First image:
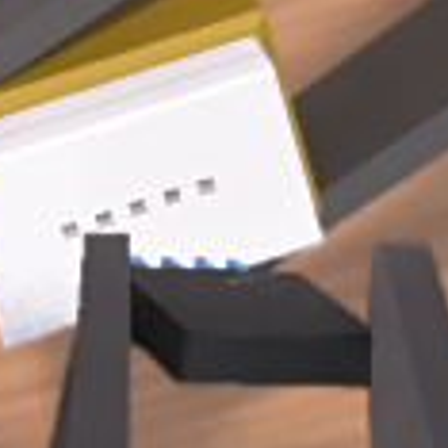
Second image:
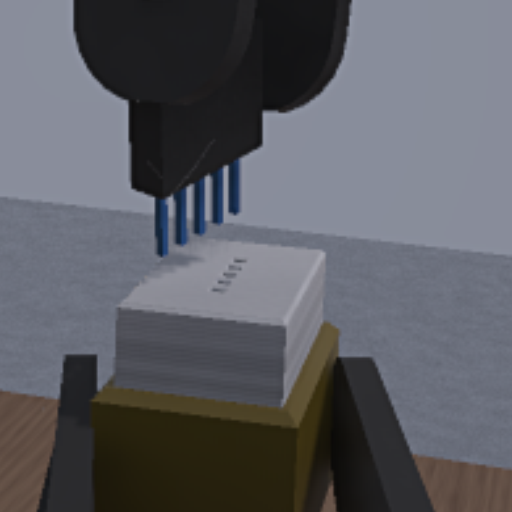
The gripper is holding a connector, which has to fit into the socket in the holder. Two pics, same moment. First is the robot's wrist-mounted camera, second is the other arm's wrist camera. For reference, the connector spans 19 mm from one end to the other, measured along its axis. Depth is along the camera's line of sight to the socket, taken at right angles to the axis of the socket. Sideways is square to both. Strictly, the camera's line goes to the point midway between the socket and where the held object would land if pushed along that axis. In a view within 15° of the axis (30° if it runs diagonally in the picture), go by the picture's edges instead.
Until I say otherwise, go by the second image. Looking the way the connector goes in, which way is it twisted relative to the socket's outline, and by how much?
Clockwise, 27°
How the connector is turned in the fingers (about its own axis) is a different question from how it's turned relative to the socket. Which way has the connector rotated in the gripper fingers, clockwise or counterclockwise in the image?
Clockwise
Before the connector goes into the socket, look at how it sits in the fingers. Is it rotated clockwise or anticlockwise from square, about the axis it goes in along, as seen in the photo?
It's rotated clockwise from square.
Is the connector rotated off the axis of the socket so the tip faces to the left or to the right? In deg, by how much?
3° right
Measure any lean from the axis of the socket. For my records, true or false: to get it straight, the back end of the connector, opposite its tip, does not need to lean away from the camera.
False
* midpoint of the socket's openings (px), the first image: (139, 209)
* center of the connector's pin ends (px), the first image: (165, 261)
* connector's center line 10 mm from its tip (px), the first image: (225, 312)
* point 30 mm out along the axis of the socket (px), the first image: (224, 410)
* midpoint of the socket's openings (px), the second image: (228, 274)
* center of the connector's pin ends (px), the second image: (199, 233)
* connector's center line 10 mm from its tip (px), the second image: (197, 128)
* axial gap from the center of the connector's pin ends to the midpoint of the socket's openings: 3.6 mm
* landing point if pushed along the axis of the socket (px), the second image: (197, 272)
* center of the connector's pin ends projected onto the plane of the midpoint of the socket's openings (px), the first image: (156, 240)
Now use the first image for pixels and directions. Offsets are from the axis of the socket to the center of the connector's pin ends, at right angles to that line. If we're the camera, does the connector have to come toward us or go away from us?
toward us
